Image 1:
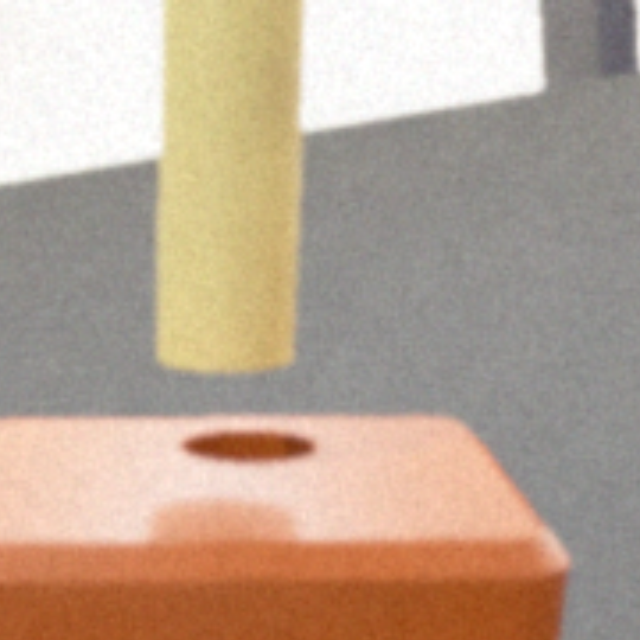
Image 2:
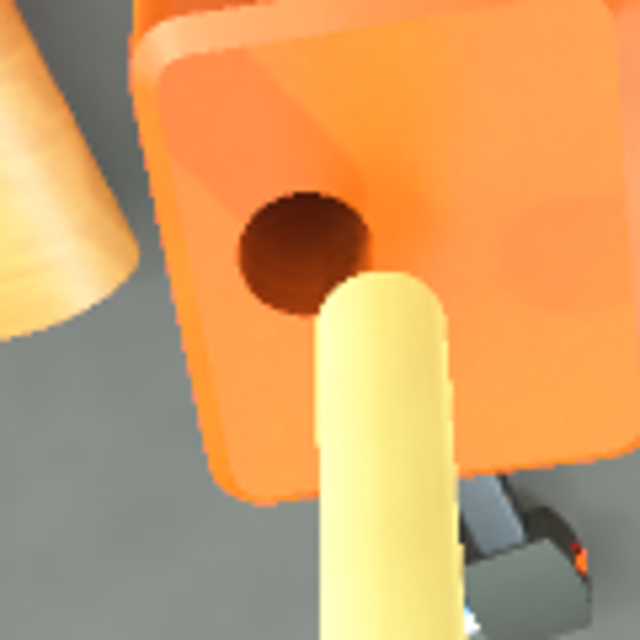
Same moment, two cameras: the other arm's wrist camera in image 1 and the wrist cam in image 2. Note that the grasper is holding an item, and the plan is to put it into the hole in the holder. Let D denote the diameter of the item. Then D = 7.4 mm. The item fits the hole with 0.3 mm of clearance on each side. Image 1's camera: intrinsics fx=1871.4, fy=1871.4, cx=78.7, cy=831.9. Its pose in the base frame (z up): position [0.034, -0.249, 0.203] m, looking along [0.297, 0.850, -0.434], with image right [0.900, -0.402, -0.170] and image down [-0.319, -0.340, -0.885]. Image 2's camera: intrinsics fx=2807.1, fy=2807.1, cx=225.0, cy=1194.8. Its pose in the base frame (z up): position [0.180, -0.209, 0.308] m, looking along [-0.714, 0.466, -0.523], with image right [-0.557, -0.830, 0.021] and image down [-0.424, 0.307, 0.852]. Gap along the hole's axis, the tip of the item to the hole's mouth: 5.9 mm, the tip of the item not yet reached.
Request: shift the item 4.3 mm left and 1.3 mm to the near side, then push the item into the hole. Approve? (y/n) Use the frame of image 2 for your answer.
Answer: Yes. It's already straight, so go ahead.
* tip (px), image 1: (225, 357)
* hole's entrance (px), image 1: (249, 446)
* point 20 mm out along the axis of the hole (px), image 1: (260, 75)
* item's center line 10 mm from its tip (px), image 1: (229, 165)
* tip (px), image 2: (381, 328)
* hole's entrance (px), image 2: (306, 255)
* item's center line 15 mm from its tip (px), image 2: (387, 482)
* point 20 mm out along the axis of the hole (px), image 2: (307, 455)
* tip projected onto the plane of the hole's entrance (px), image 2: (379, 272)
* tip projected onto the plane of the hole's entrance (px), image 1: (222, 464)
